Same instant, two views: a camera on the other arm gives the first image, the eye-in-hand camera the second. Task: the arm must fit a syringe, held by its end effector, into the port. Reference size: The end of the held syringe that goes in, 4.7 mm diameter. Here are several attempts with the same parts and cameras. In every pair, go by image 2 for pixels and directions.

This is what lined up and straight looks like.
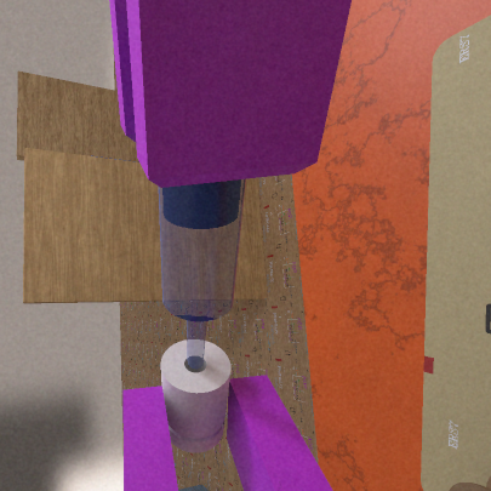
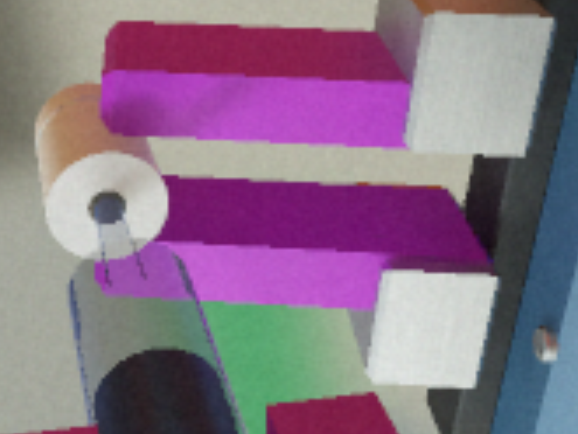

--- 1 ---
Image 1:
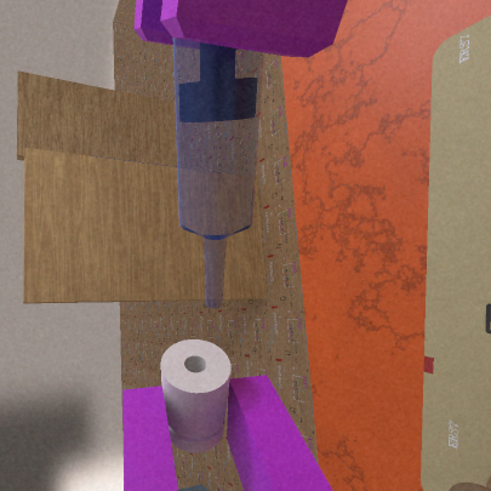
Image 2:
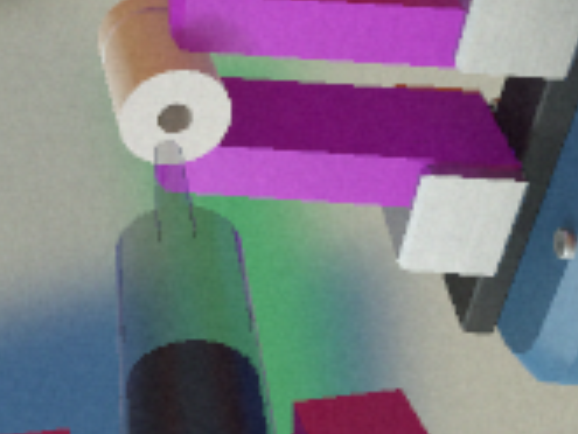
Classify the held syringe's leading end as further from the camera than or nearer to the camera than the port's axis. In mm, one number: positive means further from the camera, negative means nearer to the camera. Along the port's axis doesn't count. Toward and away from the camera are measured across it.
-6.1

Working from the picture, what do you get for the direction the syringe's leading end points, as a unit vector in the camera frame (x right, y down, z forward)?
[0.01, -0.55, 0.84]
